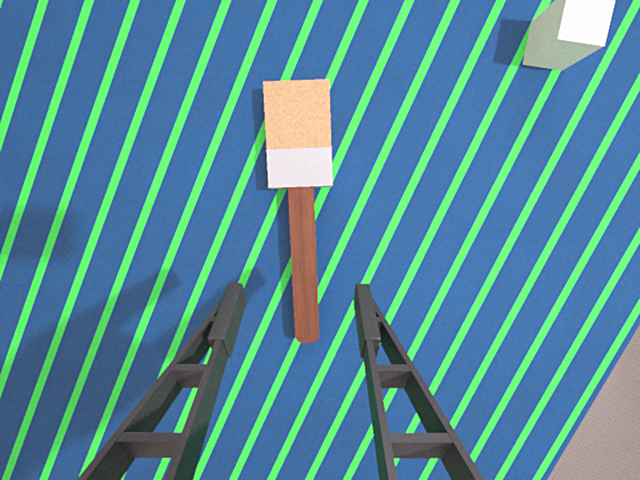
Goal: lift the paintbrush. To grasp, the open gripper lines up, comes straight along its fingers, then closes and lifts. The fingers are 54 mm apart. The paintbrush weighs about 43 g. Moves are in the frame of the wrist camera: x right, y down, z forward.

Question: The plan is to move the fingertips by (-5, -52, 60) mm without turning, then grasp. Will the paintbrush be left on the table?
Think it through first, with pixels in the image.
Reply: Open fingertips: (261, 203) and (336, 203)
Their height above the table: 10 mm
Way in: clear.
The fingers overlap it by 5 mm from their tips.
Width at the pads: 17 mm
Once gripped, the pads press on it head-on.
Weight: about 43 g
Center of mass: (301, 192)
The pads can hold that.
Answer: No
